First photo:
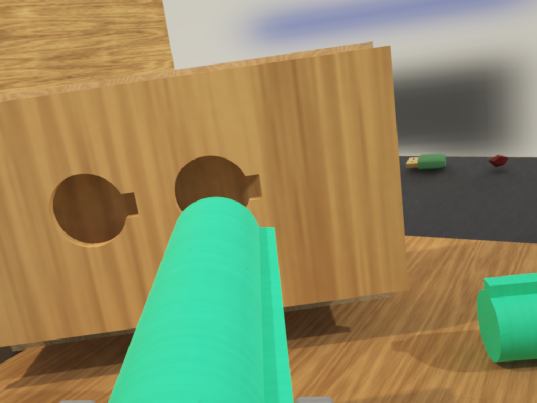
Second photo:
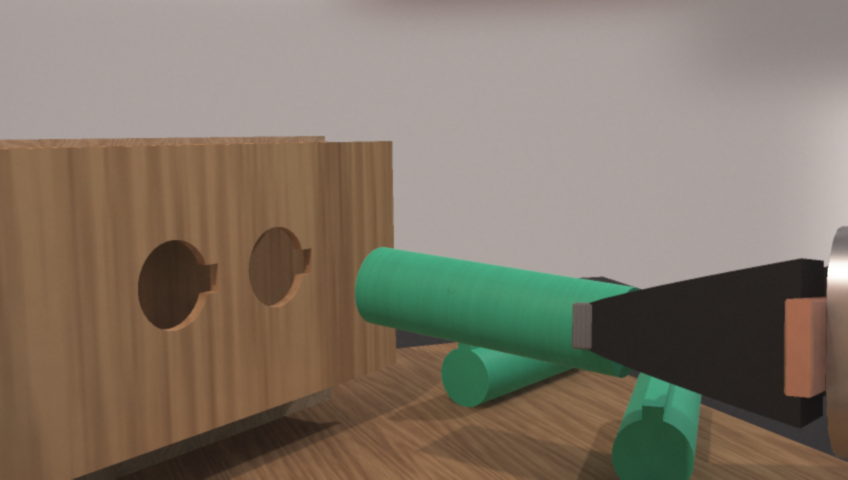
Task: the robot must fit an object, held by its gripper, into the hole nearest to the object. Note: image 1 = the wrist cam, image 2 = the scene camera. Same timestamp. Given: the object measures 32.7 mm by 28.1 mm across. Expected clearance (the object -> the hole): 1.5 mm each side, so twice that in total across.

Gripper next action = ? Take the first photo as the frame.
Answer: Tilt the object's tail end 4 deg up in the image, pivoting on its tip. Twist it 8 deg counterclockwise, as seen from its tail end. Shift the object 5 mm left and 4 mm up in the image. Then guide it straight in.
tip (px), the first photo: (217, 238)
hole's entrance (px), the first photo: (211, 193)
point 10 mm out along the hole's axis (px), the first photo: (209, 199)
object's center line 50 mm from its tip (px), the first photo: (203, 322)
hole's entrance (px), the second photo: (277, 267)
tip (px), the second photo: (379, 285)
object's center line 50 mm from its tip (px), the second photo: (498, 307)
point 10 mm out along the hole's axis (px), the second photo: (296, 268)
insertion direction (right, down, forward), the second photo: [-0.83, -0.05, 0.56]
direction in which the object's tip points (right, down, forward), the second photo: [-0.82, -0.12, 0.55]
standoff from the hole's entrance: 45 mm
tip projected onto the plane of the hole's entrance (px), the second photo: (286, 276)
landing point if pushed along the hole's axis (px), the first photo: (224, 202)
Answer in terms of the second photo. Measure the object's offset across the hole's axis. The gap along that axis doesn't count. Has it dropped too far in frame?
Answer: Yes
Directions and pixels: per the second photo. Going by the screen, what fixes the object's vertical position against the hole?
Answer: Bring it higher
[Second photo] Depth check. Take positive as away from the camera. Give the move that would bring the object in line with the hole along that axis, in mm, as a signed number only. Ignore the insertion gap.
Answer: -5
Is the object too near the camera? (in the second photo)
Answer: No
